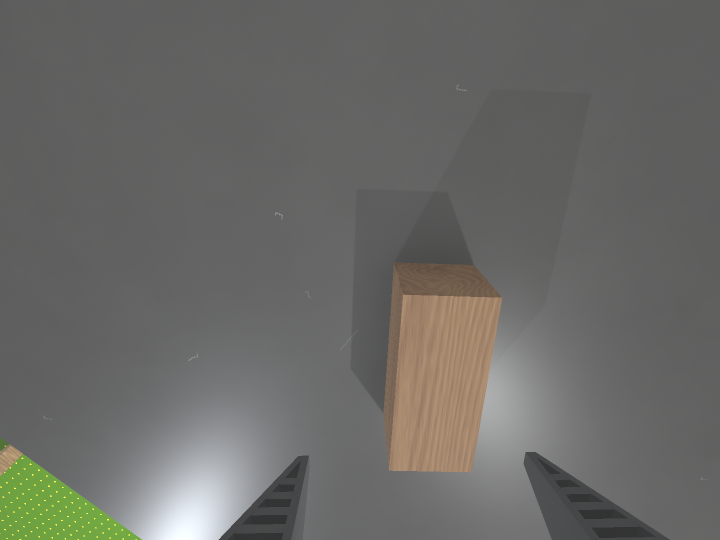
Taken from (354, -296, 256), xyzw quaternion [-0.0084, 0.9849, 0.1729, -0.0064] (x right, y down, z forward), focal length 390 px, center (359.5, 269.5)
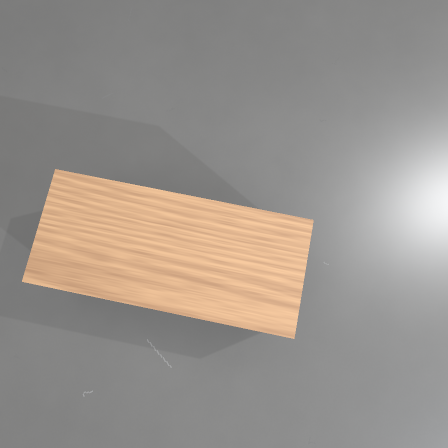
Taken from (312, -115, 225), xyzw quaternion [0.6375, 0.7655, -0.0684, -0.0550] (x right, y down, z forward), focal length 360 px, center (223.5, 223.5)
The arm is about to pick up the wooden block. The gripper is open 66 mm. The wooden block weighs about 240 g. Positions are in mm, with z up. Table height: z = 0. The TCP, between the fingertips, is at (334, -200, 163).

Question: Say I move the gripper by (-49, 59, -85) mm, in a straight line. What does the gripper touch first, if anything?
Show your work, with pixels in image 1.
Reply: Path of the gripper's tip: (417, 459) to (474, 422)
Height above the table: 163 mm to 79 mm
Nothing is in the way.
Answer: Nothing

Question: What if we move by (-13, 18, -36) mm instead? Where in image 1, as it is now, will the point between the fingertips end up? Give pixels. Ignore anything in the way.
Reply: (433, 423)
